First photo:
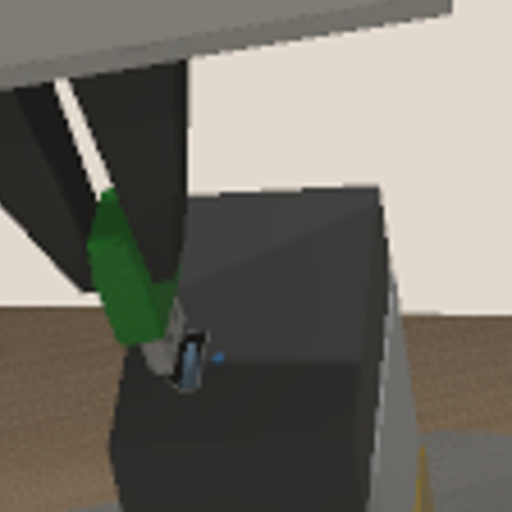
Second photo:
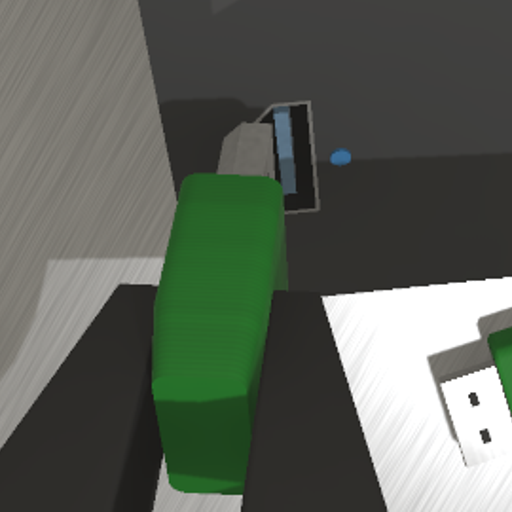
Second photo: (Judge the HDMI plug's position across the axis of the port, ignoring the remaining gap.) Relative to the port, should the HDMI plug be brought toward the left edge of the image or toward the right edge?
It should be brought toward the right edge.
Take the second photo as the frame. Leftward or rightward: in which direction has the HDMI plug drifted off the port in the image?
Leftward
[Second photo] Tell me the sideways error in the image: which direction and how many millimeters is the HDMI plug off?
Left, 3.3 mm
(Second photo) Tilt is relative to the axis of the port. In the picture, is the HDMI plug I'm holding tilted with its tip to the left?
No
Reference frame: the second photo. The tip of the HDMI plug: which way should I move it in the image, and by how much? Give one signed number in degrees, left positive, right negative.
8.5°
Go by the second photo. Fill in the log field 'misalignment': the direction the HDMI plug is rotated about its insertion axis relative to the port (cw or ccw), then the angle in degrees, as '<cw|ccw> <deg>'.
cw 2.4
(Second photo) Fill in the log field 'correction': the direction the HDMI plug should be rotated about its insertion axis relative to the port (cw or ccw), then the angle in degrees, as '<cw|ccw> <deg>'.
ccw 2.4
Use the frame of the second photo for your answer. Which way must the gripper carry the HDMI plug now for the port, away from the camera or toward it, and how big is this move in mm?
Away from the camera, 0.8 mm.
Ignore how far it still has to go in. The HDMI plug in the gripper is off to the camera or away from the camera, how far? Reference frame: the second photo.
To the camera, 0.8 mm.
